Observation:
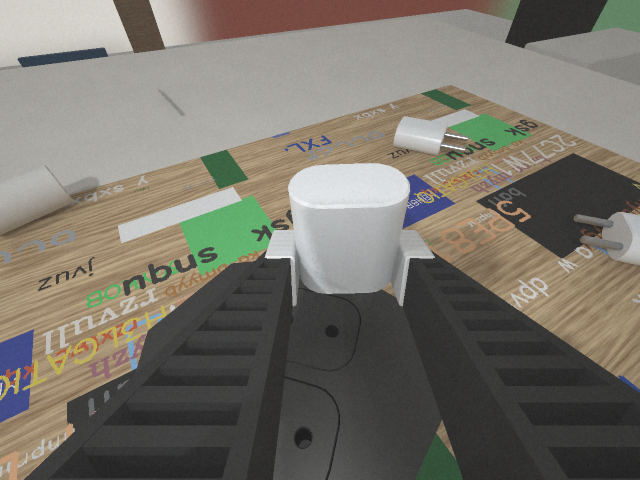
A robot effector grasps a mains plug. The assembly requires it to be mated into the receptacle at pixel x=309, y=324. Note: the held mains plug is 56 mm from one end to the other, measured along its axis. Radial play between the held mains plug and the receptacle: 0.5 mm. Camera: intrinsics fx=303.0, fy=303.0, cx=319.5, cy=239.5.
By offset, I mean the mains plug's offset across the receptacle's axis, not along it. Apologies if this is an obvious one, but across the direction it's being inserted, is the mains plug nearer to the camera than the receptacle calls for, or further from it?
further
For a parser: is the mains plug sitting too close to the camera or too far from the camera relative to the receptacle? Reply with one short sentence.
It is too far from the camera.
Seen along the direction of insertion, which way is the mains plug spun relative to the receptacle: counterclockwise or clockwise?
It's spun counterclockwise.
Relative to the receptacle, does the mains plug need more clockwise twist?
Yes.
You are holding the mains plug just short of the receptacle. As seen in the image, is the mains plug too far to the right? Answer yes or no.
Yes
